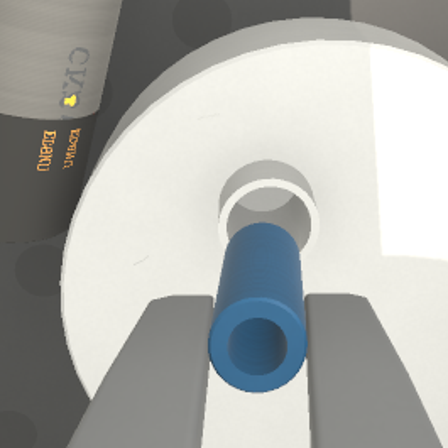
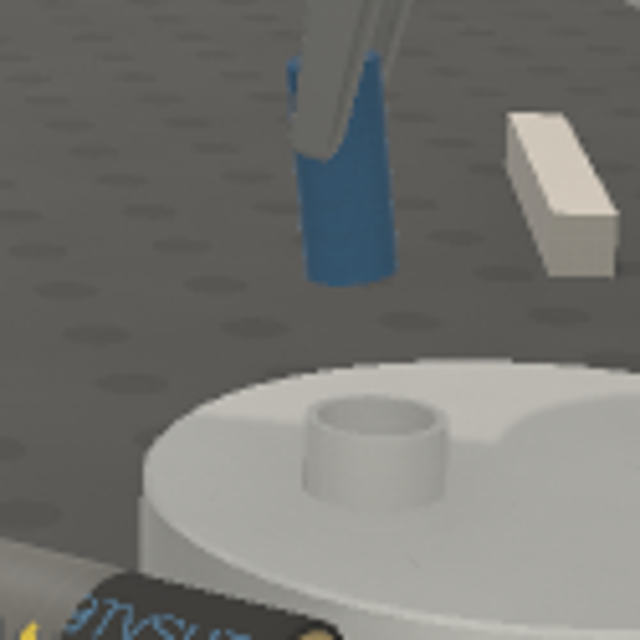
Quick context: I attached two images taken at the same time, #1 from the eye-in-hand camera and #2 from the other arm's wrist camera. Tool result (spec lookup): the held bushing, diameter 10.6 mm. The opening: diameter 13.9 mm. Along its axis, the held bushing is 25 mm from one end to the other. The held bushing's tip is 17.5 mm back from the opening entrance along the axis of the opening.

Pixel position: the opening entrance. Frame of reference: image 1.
(269, 226)
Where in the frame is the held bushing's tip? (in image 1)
(262, 259)
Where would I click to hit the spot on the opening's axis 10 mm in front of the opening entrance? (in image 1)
(272, 255)
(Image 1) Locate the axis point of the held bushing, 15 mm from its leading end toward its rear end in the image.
(259, 306)
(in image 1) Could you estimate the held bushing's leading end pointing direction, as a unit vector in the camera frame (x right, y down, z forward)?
[-0.03, -0.08, 1.00]
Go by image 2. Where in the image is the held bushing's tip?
(351, 271)
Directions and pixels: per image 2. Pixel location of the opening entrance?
(377, 416)
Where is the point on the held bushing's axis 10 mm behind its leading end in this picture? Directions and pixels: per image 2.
(344, 186)
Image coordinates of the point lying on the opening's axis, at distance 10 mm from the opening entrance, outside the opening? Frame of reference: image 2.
(381, 333)
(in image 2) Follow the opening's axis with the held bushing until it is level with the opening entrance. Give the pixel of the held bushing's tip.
(344, 418)
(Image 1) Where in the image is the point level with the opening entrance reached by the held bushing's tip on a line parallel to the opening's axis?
(257, 207)
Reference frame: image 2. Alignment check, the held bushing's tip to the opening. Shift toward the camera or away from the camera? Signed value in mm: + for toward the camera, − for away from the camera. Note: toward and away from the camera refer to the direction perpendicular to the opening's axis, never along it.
-1.1
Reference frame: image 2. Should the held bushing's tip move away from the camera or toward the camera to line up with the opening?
away
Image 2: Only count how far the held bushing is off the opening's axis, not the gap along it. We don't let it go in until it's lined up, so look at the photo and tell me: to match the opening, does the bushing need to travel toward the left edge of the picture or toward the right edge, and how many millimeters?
Toward the right edge, 3.7 mm
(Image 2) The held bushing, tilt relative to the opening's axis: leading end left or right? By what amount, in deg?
7.3° right
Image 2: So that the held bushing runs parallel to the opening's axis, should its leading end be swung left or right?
left
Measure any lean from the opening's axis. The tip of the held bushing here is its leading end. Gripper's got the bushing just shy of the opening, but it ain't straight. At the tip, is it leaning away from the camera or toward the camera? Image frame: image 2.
Away
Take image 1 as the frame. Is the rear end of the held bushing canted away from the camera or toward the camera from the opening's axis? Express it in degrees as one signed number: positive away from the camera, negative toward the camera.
-7.0
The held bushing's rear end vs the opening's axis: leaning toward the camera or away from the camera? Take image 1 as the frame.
toward
